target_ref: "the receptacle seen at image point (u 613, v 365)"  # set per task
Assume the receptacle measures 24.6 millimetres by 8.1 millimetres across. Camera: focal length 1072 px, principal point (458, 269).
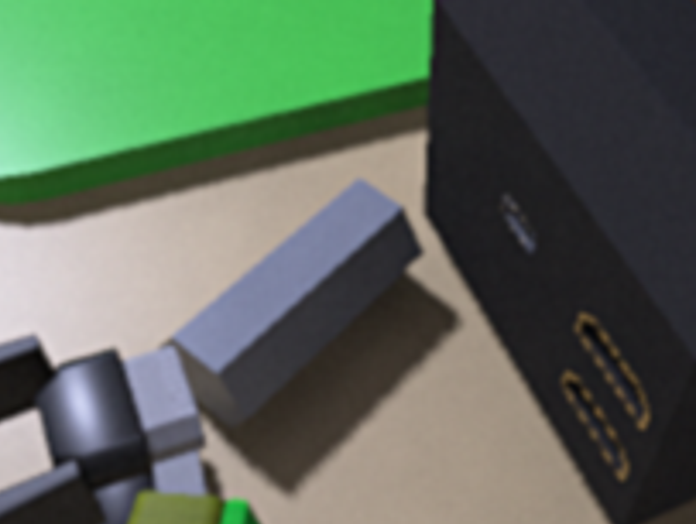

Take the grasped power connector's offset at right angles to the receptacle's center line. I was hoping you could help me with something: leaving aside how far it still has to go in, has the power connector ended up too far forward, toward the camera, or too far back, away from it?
back

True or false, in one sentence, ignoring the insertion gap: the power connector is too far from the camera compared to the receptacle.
True, it is too far from the camera.

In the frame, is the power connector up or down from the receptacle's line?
It's up from the line in the frame.

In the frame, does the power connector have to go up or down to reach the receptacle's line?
It has to go down in the frame.

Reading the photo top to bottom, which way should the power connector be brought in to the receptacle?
Toward the bottom

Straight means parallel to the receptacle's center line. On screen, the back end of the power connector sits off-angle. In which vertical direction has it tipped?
Up

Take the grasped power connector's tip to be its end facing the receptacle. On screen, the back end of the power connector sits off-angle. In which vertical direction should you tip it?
Down

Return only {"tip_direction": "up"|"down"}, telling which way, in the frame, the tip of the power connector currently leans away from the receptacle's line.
{"tip_direction": "down"}
